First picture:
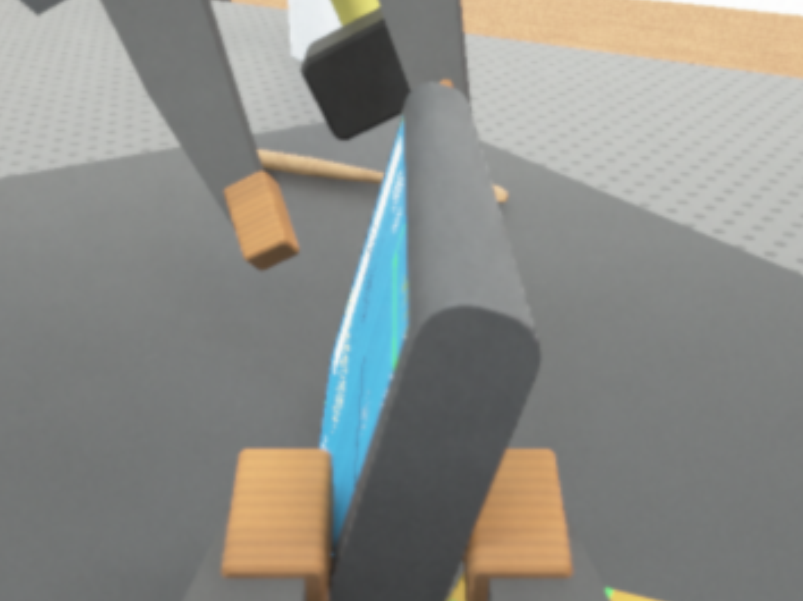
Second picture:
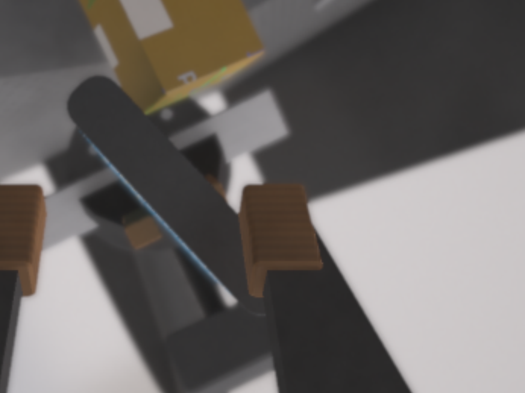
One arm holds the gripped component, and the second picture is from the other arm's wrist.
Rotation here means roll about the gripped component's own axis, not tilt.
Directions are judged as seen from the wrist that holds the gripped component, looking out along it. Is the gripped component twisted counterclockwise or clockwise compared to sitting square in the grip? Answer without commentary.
Clockwise
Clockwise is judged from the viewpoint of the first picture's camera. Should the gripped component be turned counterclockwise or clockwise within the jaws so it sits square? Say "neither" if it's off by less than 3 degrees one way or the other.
Counterclockwise
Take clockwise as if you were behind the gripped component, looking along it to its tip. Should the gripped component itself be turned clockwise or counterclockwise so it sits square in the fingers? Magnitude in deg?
17 degrees counterclockwise
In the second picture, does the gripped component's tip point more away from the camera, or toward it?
Toward
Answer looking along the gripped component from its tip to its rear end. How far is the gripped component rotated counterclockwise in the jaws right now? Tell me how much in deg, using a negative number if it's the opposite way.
17
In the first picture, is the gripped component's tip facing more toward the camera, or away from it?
Away
